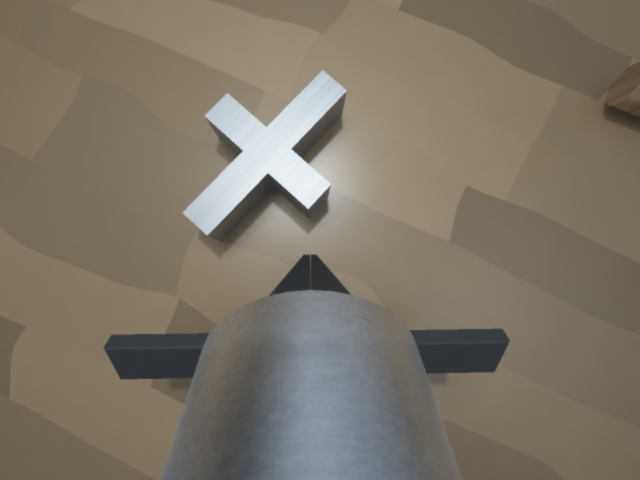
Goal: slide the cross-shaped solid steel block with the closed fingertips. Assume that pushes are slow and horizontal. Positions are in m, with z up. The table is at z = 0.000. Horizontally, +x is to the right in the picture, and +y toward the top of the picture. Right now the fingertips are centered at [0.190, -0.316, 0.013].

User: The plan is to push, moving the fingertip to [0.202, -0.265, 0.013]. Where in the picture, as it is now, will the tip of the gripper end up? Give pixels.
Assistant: [335, 157]

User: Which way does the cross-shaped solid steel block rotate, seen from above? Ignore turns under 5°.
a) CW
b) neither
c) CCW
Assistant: c
